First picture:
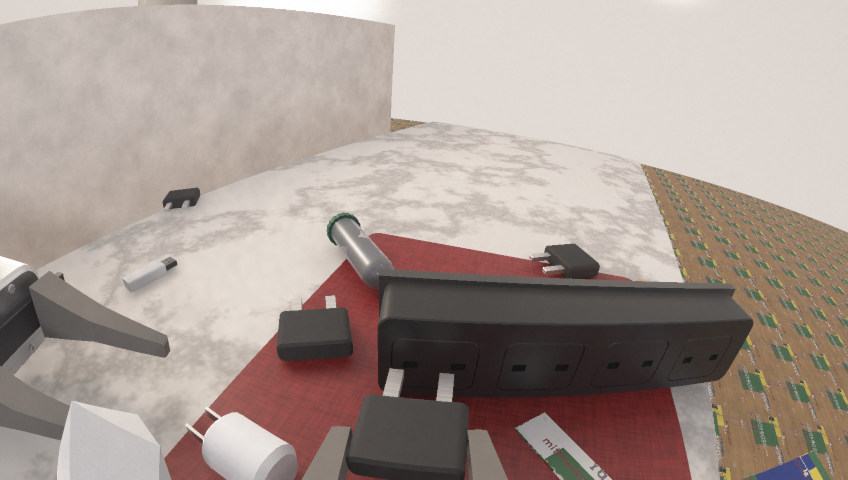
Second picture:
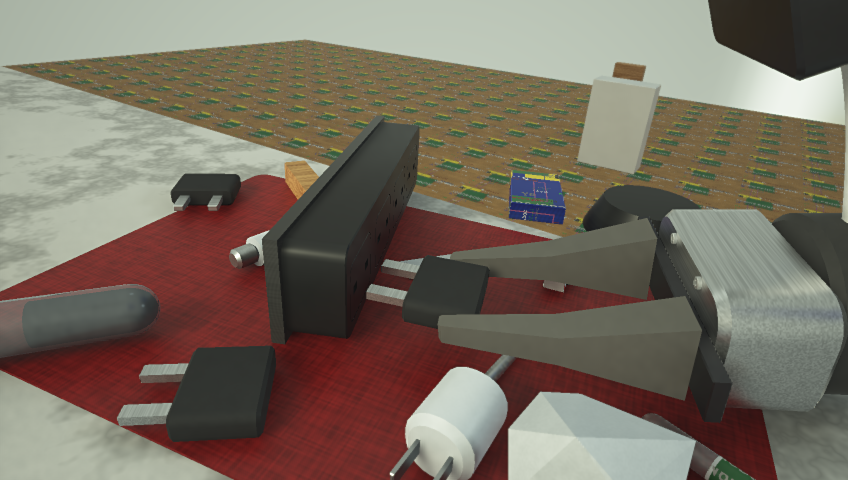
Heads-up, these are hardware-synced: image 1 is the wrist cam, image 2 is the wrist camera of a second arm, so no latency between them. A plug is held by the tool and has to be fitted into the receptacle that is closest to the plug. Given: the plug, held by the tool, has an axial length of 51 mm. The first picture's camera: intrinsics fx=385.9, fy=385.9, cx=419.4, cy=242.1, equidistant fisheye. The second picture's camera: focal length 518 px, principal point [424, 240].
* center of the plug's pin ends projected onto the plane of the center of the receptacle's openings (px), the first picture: [422, 360]
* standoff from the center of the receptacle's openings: 8.4 mm

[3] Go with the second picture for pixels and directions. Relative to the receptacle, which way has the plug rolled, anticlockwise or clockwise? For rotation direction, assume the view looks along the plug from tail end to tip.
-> anticlockwise
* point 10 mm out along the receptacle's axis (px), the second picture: [381, 277]

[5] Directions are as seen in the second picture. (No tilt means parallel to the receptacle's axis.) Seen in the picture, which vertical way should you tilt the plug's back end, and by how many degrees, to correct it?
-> Up, 4°
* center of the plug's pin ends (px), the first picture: [421, 373]
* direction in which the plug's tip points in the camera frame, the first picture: [0.13, -0.46, 0.88]
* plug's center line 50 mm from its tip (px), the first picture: [404, 472]
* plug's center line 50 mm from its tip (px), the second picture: [479, 299]

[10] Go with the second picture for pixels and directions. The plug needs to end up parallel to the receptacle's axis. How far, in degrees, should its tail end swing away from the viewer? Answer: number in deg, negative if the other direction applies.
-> 4

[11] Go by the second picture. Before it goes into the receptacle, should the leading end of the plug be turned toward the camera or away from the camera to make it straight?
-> toward
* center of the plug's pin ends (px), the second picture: [375, 277]
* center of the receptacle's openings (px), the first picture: [434, 366]

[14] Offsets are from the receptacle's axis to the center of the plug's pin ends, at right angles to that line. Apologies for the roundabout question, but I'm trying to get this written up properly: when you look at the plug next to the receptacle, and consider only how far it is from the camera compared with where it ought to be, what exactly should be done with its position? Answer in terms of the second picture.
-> Move it farther from the camera

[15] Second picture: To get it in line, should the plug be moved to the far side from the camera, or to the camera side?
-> To the far side from the camera, 6.5 mm.
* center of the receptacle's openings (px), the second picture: [361, 275]
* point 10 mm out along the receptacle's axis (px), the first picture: [434, 381]
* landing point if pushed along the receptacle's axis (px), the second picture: [358, 275]

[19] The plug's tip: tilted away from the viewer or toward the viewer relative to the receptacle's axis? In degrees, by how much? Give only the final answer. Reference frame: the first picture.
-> toward, 1°

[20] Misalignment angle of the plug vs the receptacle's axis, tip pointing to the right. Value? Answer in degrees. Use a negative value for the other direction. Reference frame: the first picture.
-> 6

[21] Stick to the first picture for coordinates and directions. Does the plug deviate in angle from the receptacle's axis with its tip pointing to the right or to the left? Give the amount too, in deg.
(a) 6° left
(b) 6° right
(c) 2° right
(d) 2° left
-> b

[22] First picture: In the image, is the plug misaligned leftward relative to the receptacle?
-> Yes

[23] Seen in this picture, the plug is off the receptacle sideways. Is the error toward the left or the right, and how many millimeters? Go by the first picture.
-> Toward the left, 5.5 mm
